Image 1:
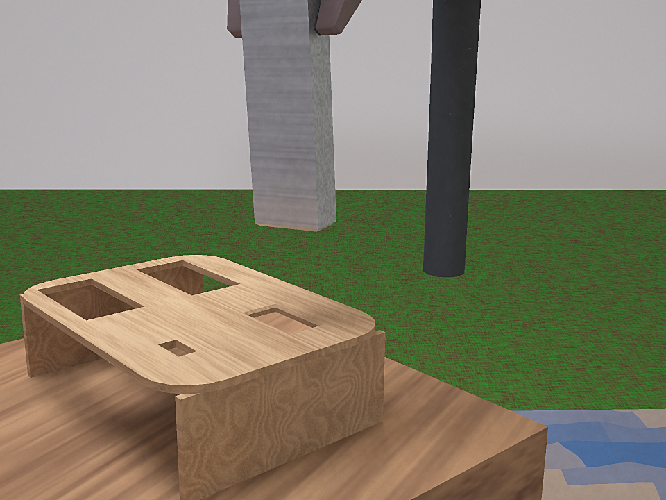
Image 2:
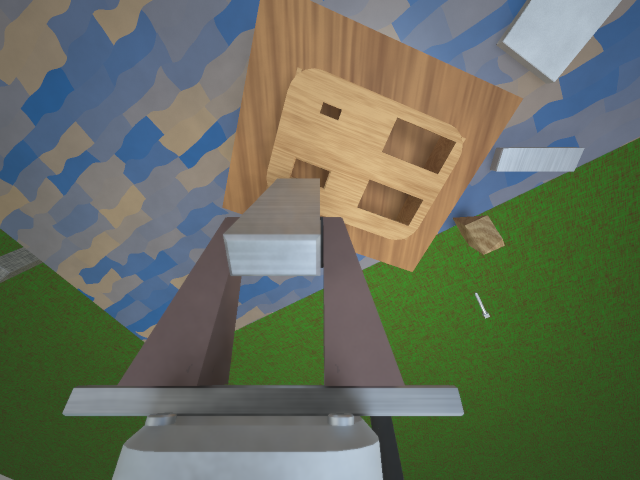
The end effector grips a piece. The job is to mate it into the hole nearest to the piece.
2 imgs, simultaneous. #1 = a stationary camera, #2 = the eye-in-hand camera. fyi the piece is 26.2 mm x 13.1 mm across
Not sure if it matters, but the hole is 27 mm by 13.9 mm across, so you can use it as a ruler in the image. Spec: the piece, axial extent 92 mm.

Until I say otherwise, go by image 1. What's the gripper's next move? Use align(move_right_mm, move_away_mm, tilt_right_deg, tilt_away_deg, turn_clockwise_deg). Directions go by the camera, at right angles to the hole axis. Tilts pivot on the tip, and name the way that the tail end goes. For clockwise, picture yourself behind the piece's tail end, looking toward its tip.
align(-4.9, 0.0, 3, 1, 20)
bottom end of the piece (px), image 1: (295, 225)
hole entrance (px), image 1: (282, 318)
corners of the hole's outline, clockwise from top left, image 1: (245, 312), (275, 304), (320, 324), (290, 333)
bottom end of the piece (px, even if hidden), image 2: (299, 188)
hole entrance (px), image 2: (309, 174)
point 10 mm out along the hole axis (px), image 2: (308, 176)
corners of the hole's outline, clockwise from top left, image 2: (295, 158), (329, 171), (323, 188), (290, 176)
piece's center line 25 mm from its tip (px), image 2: (295, 198)
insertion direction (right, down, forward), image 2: [0.04, -0.44, 0.90]
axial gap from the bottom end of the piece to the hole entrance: 35.3 mm
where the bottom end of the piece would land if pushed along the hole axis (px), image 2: (304, 177)
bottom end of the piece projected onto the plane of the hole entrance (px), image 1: (295, 318)
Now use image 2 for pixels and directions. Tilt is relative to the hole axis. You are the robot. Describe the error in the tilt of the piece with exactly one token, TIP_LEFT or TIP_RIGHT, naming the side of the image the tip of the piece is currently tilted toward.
TIP_LEFT
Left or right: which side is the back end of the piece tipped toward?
Right
